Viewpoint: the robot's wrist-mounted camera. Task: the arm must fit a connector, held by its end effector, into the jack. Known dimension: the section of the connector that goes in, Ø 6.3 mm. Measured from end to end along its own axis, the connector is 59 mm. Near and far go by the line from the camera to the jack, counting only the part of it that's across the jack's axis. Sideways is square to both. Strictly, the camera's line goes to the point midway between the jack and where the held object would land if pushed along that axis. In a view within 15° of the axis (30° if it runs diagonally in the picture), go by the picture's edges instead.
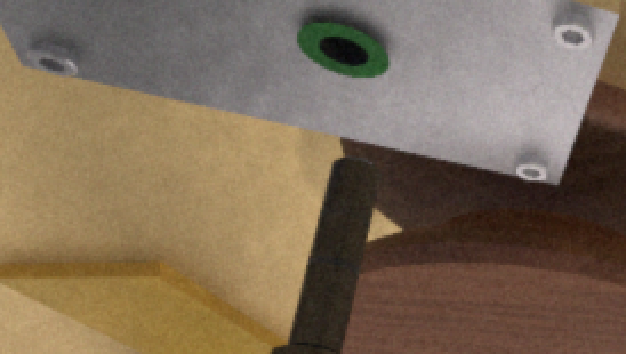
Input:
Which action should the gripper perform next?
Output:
Move the connector 5 mm left and 4 mm farther from the camera. Then push it straight in.
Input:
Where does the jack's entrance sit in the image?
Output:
(344,51)
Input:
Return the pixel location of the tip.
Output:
(358,165)
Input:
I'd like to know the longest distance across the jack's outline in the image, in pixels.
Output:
53 px
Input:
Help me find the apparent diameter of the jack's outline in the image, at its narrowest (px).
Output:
25 px
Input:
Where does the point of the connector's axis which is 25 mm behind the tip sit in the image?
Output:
(320,324)
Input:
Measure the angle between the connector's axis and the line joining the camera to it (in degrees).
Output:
60°
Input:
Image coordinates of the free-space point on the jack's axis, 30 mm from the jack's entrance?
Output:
(302,226)
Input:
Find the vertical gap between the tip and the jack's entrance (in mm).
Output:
20 mm
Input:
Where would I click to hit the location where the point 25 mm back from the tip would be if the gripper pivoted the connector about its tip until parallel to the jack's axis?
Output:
(322,326)
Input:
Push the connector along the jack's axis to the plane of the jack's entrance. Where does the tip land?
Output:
(383,49)
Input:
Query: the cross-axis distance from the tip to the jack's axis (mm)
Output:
6 mm
